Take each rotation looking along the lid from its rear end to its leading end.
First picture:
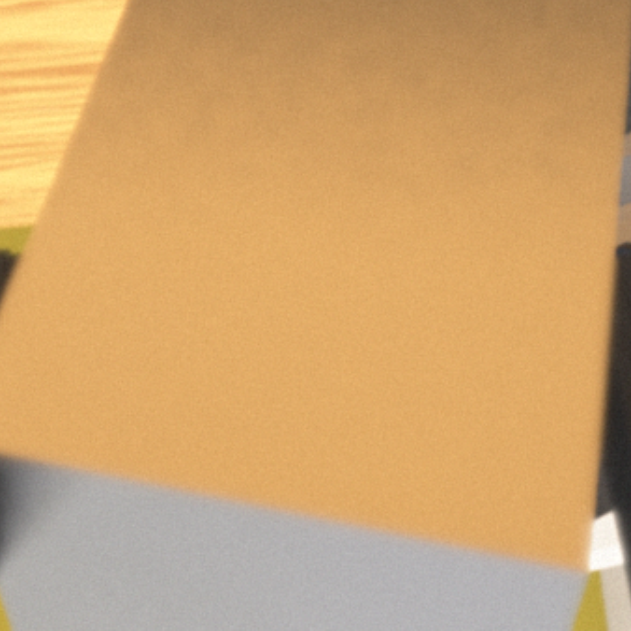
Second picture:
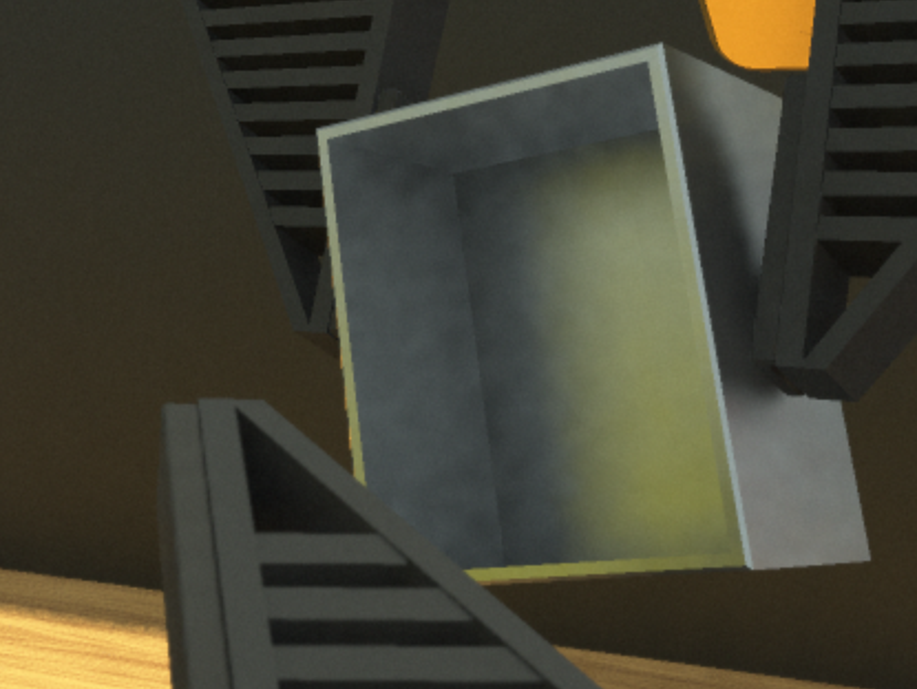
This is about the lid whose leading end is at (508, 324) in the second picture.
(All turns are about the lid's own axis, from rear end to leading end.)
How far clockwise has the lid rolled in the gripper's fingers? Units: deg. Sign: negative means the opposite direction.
11
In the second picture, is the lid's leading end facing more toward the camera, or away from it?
toward
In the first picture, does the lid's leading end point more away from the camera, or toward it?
away
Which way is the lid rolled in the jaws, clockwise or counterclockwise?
clockwise
